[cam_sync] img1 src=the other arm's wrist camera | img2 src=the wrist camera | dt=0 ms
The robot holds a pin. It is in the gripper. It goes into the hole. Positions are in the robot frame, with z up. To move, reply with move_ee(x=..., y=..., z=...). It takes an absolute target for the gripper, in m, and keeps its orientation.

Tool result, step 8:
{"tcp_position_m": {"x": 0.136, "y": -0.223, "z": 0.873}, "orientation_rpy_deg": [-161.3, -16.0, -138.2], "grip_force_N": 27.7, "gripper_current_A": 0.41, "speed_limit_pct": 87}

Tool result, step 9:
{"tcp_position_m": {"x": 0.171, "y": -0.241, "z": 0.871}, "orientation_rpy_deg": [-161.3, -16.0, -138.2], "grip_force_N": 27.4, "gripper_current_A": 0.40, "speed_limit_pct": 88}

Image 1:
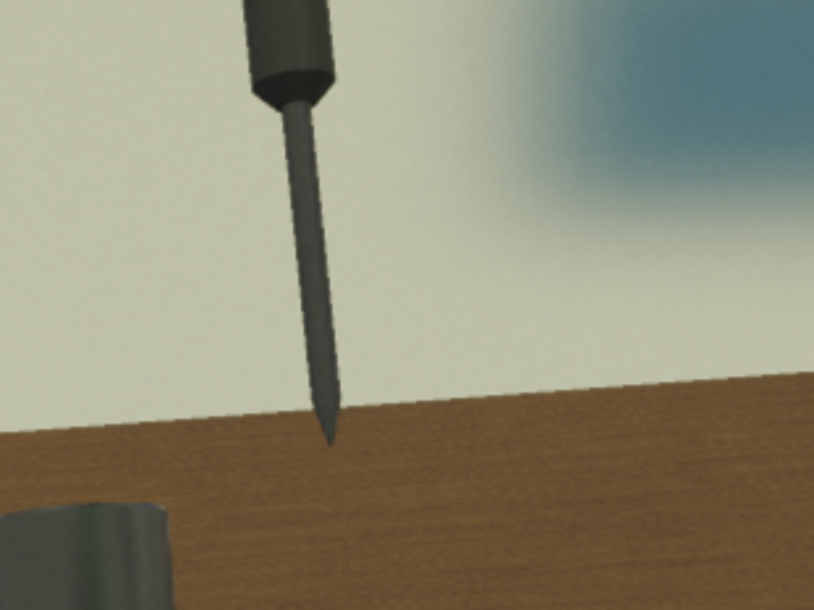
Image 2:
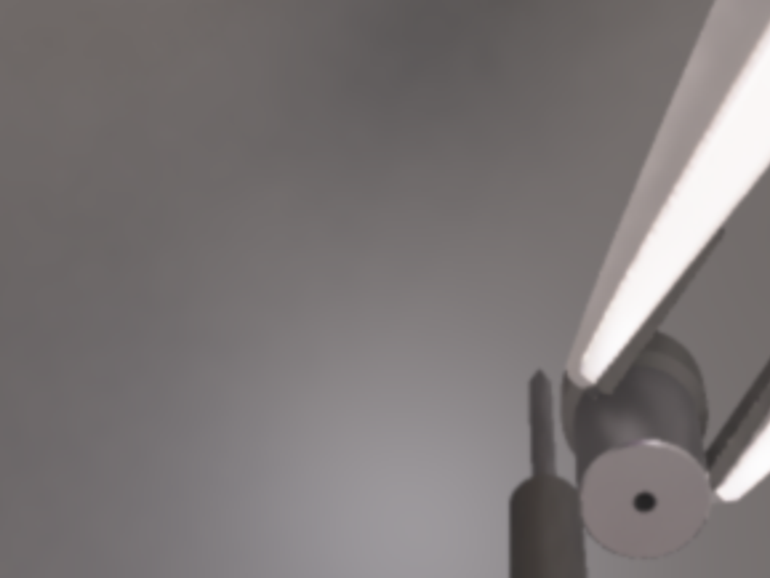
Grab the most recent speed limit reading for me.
88%
